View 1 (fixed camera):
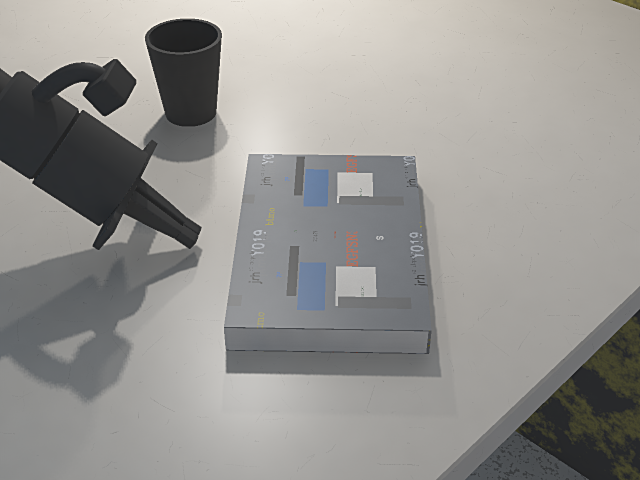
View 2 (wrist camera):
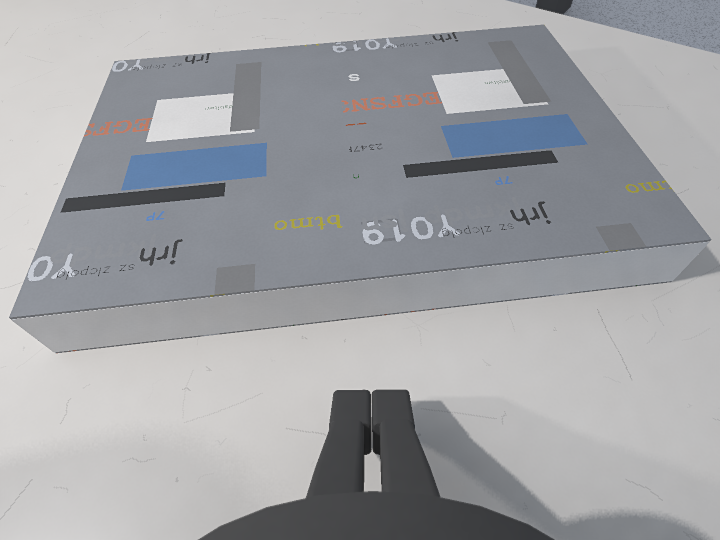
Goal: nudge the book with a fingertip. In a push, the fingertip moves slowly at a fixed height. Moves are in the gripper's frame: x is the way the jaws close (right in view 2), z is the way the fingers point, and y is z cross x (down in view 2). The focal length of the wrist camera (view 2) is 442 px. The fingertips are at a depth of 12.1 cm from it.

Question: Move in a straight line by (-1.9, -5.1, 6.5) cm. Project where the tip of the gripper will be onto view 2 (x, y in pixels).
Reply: (317, 194)

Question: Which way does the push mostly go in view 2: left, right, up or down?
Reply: up

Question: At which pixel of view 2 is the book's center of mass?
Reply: (350, 154)

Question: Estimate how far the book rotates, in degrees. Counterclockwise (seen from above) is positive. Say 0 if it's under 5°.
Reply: -11

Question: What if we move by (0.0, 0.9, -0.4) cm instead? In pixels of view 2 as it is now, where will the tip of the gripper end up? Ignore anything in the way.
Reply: (371, 443)

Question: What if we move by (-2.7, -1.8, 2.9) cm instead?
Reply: (288, 307)

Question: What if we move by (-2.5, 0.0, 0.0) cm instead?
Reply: (280, 405)
